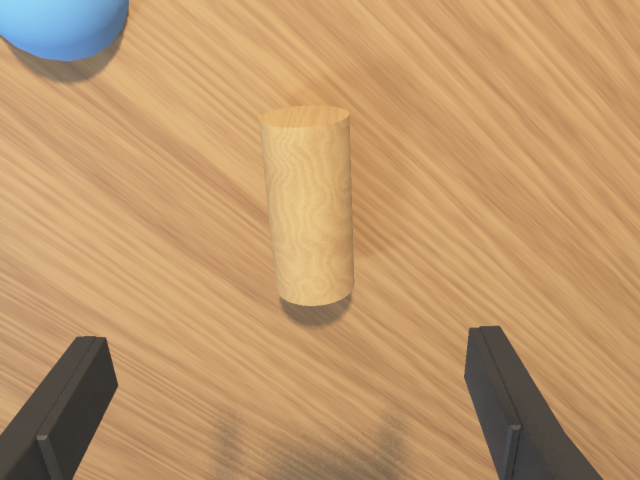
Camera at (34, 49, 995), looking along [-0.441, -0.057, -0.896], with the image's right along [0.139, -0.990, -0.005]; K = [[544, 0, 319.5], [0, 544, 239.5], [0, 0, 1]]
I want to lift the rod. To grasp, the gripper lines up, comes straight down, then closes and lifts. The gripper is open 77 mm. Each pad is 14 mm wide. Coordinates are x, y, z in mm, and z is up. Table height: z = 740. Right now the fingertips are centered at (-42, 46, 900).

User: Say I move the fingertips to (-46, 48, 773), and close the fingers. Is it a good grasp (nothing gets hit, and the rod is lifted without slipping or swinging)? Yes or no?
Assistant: No
